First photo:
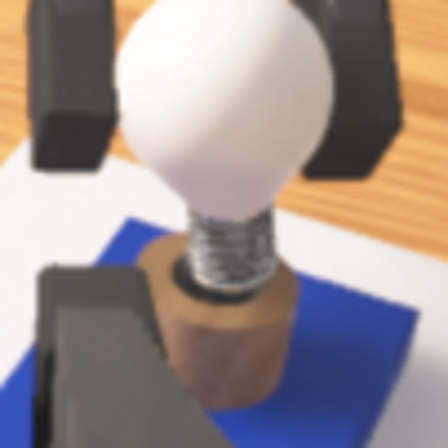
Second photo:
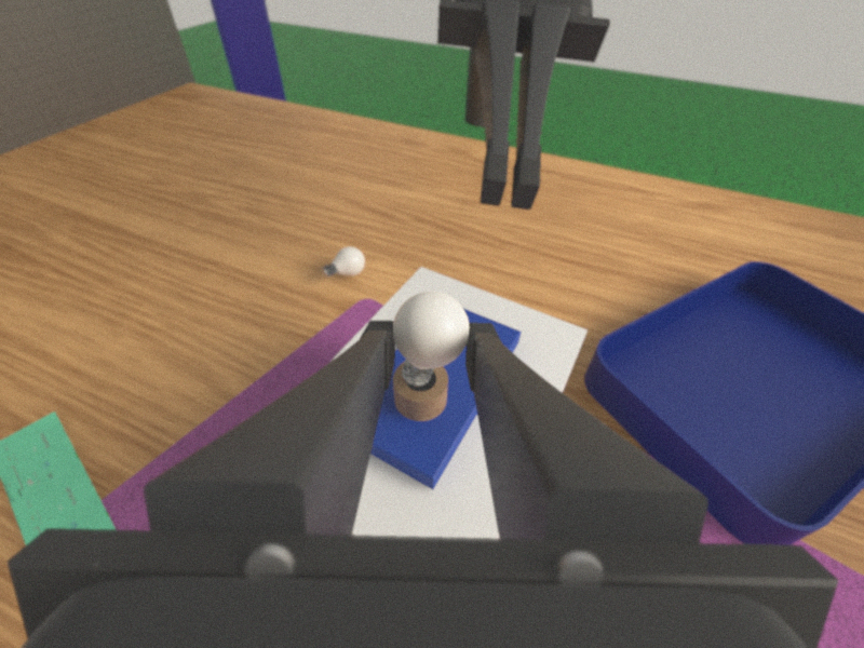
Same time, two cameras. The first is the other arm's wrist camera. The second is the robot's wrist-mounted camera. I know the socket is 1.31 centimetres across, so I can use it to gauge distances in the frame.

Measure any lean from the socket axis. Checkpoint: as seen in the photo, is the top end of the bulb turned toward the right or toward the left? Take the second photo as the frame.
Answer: right
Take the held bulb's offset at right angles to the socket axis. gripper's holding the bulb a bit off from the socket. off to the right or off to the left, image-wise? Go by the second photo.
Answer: to the left
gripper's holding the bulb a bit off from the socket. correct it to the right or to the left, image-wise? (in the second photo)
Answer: to the right
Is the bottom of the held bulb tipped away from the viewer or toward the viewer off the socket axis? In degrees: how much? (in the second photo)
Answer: away, 1°
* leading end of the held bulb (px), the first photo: (233, 265)
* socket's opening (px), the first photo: (217, 277)
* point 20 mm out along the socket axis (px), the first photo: (239, 154)
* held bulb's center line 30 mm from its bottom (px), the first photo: (221, 75)
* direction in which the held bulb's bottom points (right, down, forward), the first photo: [0.12, 0.80, 0.59]
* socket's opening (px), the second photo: (420, 378)
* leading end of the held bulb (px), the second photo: (416, 374)
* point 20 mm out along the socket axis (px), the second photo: (420, 346)
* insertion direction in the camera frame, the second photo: [-0.02, 0.70, 0.71]
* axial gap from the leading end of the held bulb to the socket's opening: 2.2 mm
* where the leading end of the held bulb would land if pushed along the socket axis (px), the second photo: (416, 377)
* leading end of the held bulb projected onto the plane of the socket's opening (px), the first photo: (231, 278)
